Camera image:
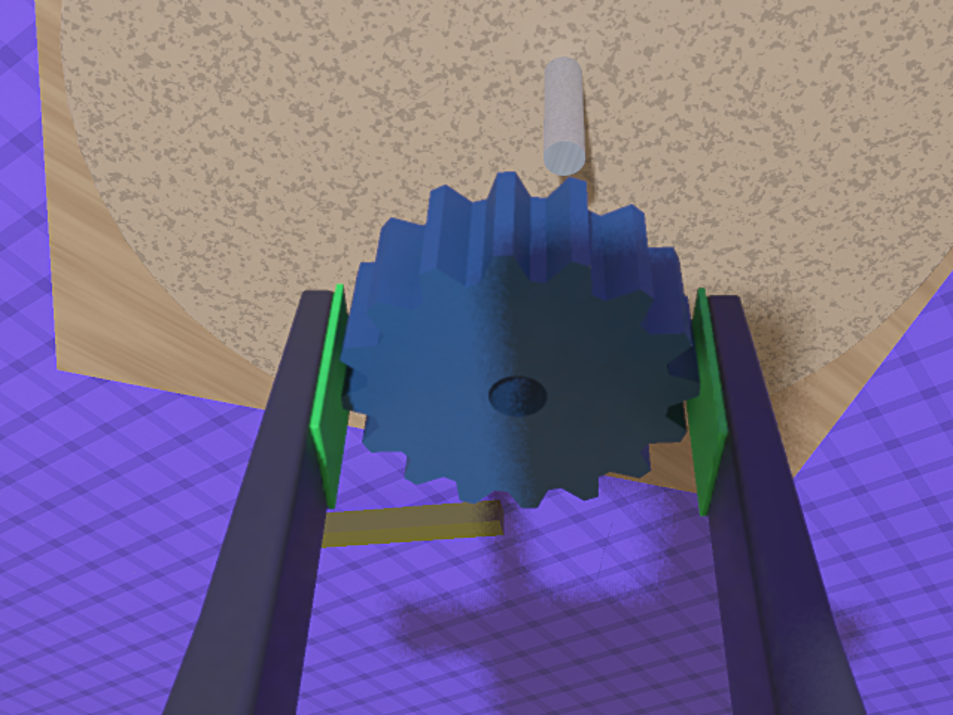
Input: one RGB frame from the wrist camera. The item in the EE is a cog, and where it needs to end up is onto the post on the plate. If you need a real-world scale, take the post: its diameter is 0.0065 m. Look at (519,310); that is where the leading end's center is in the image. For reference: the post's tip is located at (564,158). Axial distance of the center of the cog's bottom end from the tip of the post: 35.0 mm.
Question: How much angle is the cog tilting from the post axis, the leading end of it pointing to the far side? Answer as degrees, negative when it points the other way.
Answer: +2
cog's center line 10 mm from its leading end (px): (518,362)
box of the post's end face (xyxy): [543, 141, 585, 175]
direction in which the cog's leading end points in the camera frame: [0.05, -0.69, 0.72]
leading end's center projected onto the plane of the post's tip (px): (524,156)
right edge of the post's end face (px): (585,158)

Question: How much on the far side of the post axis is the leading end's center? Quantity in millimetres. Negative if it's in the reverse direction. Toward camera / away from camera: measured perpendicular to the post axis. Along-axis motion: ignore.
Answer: -0.4

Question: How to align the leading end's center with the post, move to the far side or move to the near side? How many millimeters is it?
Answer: 0.4 mm to the far side

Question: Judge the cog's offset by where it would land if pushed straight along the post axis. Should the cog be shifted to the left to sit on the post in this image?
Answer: No

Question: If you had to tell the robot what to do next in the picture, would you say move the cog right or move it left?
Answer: I'd say move it right.
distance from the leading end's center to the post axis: 6.3 mm
